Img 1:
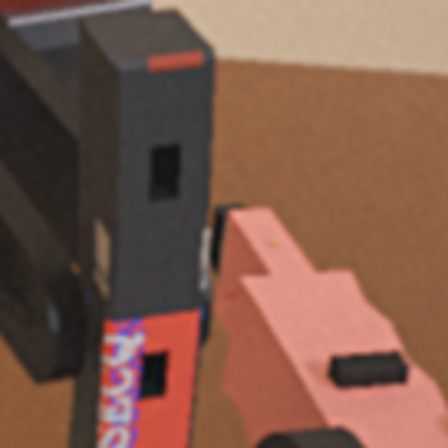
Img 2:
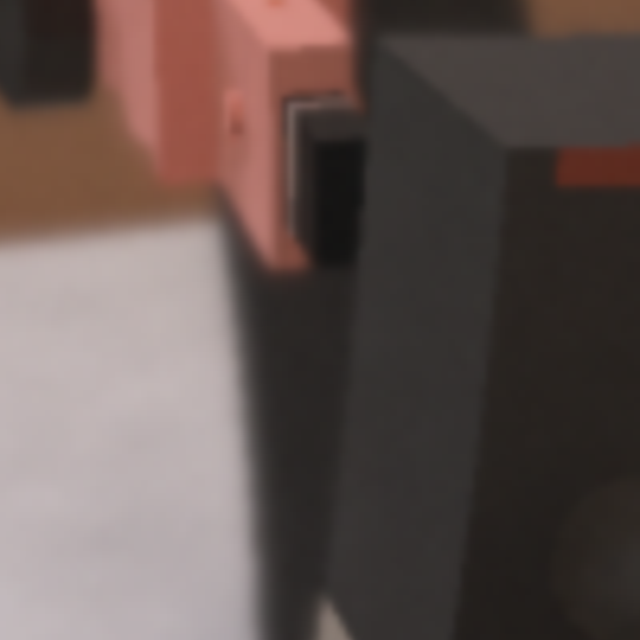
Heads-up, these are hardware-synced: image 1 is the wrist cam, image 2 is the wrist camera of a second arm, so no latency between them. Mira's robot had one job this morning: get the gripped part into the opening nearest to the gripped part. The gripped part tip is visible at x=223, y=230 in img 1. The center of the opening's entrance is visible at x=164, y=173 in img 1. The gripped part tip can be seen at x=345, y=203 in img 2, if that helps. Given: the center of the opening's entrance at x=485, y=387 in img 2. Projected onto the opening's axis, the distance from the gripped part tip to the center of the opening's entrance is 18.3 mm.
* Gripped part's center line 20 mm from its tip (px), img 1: x=283, y=326
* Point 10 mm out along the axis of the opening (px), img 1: x=190, y=212
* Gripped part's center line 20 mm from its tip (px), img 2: x=256, y=78
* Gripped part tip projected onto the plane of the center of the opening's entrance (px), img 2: x=470, y=341
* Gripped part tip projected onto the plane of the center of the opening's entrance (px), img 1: x=172, y=157
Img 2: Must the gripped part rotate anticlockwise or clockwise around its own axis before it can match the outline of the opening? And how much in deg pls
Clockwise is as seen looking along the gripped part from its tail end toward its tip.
5° anticlockwise
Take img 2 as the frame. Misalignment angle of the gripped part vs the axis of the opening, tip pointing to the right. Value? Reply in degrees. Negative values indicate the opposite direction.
-2
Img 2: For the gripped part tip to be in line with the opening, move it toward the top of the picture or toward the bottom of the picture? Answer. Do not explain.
Down
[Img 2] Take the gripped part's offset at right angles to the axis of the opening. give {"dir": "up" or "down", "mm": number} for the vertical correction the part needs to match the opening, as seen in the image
{"dir": "down", "mm": 1.7}
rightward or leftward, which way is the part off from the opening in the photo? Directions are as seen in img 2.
leftward
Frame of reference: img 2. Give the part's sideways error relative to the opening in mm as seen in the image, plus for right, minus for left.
-0.9 mm
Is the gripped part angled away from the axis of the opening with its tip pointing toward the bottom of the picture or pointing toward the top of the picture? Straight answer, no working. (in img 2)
Down
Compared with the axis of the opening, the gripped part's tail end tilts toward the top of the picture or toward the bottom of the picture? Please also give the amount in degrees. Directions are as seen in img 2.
2° up
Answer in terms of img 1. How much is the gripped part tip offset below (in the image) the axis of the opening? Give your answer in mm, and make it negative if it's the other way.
-1.9
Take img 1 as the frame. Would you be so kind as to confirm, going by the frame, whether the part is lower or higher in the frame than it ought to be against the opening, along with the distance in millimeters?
Higher, 1.9 mm
